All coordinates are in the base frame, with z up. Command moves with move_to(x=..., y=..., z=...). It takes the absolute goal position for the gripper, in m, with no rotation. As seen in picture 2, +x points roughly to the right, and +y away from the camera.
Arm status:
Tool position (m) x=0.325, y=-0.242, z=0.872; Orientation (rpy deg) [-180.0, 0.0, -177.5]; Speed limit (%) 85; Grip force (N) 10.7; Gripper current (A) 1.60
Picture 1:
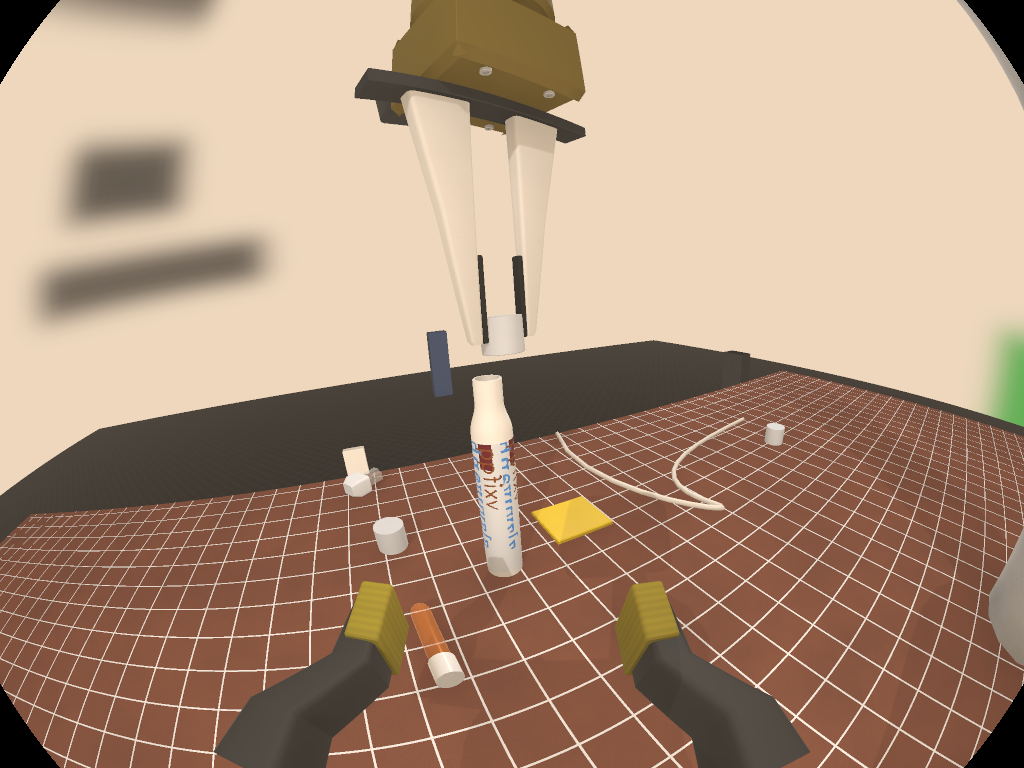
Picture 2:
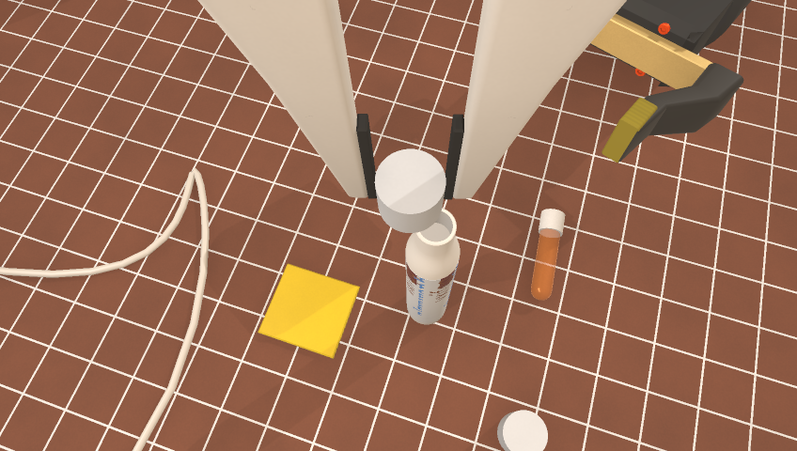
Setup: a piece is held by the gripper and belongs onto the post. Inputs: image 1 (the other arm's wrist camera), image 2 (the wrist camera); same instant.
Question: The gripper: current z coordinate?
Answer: 0.872
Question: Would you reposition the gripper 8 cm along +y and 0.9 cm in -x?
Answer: move_to(x=0.316, y=-0.162, z=0.872)
